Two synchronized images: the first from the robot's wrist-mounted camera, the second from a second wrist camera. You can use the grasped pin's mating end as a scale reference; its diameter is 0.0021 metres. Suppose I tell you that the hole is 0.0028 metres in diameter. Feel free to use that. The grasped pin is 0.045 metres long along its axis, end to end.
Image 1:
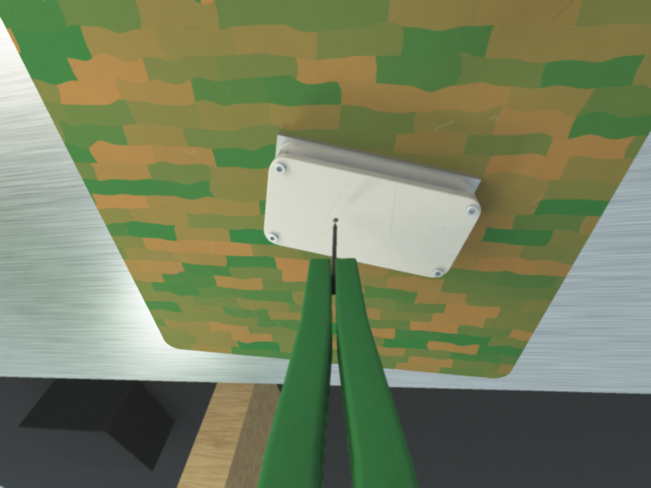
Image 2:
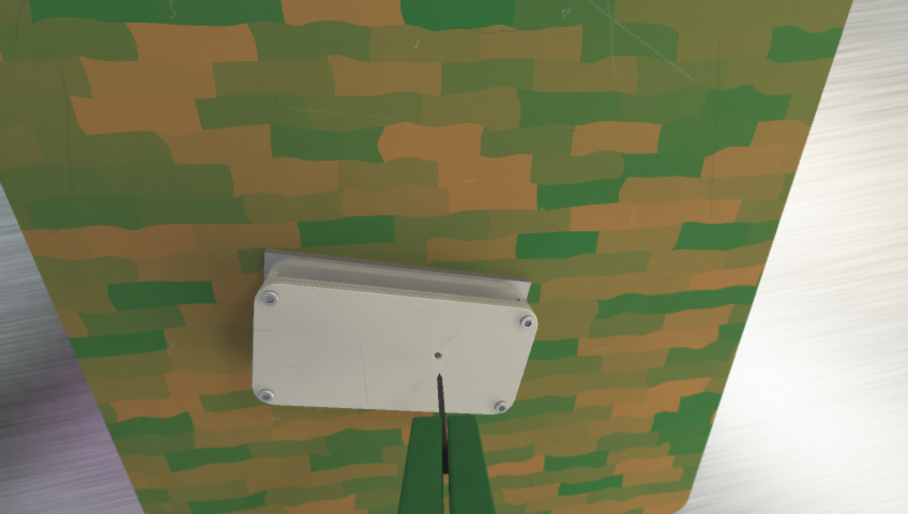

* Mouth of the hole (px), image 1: x=336, y=220
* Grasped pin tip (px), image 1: x=335, y=222
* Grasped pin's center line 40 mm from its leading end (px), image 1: x=333, y=282
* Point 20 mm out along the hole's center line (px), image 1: x=332, y=244
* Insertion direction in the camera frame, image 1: [0.11, -0.62, 0.78]
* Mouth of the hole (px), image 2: x=437, y=356
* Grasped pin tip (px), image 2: x=439, y=373
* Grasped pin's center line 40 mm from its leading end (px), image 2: x=445, y=454
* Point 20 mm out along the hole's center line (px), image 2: x=443, y=391
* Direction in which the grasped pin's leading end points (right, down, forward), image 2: [-0.07, -0.37, 0.93]
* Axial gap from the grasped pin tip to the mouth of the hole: 7 mm
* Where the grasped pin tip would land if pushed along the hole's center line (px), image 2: x=437, y=362
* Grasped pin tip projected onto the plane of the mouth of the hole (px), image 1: x=336, y=215
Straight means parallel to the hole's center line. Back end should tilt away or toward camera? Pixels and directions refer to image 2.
away
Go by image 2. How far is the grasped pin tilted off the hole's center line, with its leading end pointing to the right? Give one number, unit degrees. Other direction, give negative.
+3.8
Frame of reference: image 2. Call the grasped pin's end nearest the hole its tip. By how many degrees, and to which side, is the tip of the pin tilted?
3.8° to the right
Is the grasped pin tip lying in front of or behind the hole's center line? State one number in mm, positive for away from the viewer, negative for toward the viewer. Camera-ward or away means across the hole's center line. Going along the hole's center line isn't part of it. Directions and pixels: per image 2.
+3
